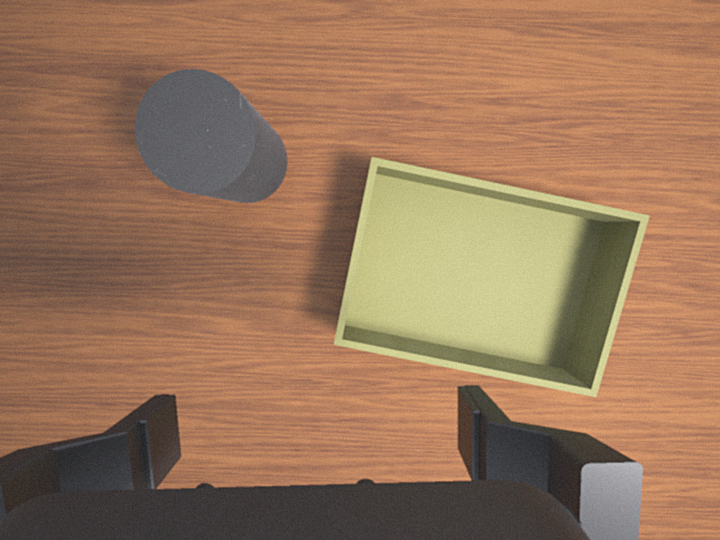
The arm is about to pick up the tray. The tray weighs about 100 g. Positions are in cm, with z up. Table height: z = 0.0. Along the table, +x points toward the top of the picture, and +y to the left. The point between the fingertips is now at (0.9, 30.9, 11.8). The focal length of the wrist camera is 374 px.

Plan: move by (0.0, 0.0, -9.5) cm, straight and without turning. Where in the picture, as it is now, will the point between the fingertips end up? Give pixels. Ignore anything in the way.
(335, 340)

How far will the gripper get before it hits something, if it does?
About 8.4 cm

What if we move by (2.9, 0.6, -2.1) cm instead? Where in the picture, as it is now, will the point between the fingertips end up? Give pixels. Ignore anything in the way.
(307, 327)

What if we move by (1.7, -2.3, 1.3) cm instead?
(384, 391)

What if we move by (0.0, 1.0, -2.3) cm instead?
(300, 392)

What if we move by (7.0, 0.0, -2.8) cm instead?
(323, 224)

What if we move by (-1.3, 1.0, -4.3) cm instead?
(308, 400)

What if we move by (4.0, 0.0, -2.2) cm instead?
(322, 300)

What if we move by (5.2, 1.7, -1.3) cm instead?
(275, 273)
